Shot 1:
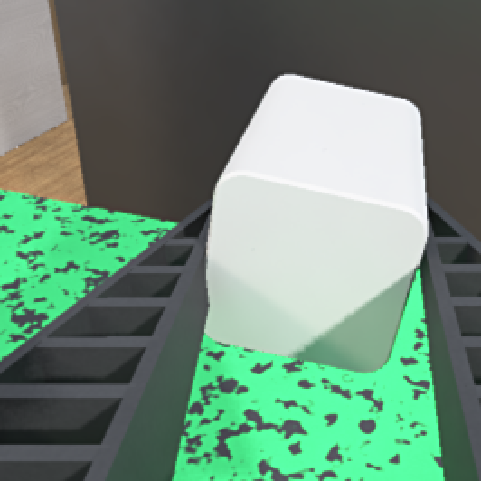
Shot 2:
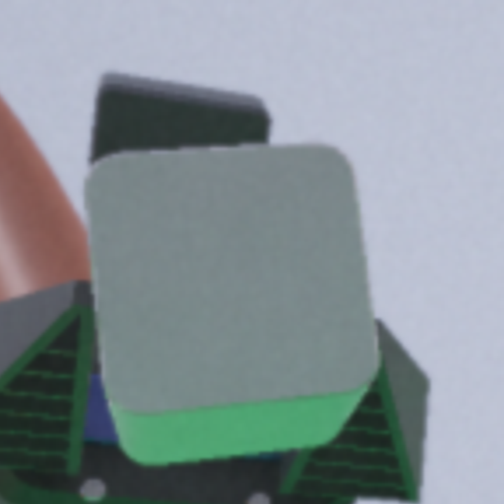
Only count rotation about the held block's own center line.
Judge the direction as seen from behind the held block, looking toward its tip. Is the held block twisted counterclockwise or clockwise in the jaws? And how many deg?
Clockwise, 12°

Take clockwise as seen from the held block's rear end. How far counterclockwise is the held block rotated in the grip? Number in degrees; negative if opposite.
-12

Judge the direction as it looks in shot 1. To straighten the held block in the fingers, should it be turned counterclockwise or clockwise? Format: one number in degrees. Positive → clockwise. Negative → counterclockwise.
-12

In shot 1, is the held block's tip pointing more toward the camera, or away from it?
Away

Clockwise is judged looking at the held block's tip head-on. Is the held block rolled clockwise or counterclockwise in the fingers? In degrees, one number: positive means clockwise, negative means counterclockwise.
-12
